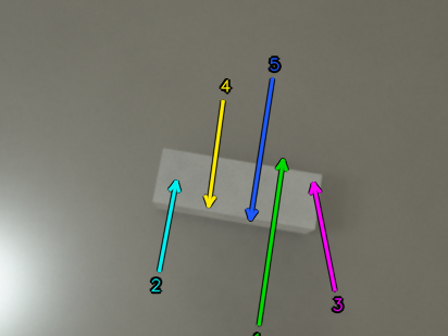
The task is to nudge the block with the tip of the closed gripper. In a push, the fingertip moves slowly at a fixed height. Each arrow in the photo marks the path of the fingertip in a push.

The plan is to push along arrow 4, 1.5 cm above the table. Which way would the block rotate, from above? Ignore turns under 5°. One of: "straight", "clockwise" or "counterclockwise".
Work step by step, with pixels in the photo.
The push goes from (223, 101) to (208, 205).
In the photo, it goes mostly down.
The center of mass is at (236, 192).
The push's line passes left of the center of mass.
Pushing down, left of the center of mass, turns it counterclockwise.
Answer: counterclockwise
